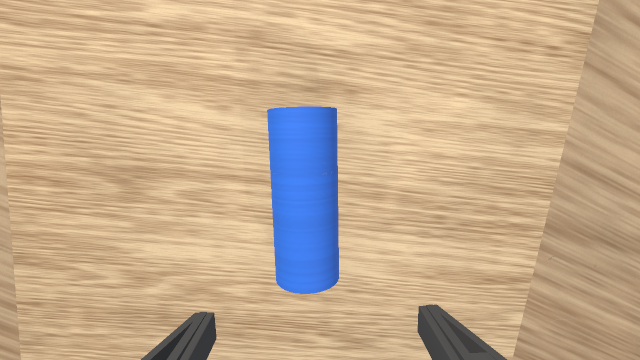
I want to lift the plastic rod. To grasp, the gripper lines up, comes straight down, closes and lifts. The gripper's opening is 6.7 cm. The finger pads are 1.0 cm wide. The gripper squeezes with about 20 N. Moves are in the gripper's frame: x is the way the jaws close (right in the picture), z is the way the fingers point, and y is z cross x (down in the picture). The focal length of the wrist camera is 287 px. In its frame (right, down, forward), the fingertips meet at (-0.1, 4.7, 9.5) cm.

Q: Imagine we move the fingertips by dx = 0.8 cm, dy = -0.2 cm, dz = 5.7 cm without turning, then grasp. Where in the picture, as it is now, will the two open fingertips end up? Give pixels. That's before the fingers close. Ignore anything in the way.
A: (266, 249) and (393, 245)

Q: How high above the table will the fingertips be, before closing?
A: 1.8 cm

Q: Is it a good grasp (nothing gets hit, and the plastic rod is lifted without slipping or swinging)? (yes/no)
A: yes

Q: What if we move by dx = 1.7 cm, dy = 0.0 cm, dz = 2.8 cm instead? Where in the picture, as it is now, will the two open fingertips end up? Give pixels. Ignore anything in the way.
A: (278, 279) and (434, 275)

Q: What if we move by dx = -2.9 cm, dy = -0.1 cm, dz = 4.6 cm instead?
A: (188, 261) and (325, 258)
